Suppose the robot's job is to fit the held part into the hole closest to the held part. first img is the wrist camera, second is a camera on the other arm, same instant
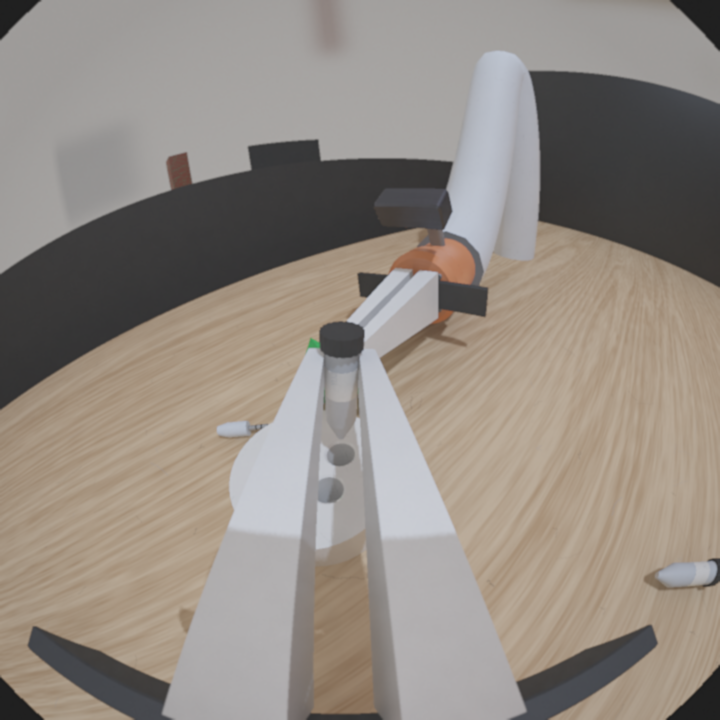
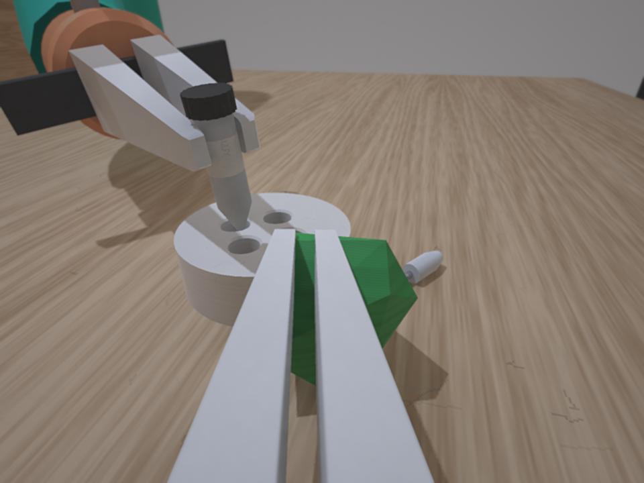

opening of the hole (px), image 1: (340, 453)
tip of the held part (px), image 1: (340, 436)
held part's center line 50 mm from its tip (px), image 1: (341, 337)
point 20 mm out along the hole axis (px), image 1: (334, 425)
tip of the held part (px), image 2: (241, 228)
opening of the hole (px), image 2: (243, 244)
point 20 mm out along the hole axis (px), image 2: (238, 199)
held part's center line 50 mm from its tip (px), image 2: (208, 99)
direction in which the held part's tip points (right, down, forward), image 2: [0.07, 0.79, 0.61]
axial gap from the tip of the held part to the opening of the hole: 9.0 mm
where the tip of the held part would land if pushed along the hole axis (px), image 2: (243, 247)
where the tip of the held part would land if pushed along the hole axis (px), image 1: (343, 448)
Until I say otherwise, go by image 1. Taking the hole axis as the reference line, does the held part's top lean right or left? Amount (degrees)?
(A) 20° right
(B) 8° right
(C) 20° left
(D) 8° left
B
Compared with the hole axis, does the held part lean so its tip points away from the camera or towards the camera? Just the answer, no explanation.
towards
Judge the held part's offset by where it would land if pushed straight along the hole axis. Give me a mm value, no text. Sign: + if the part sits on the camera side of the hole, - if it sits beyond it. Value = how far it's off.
-2.3
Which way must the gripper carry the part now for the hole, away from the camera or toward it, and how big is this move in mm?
Toward the camera, 2.3 mm.
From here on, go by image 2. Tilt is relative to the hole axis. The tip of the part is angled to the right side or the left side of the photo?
It is angled to the right side.
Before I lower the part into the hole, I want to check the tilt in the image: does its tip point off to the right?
Yes
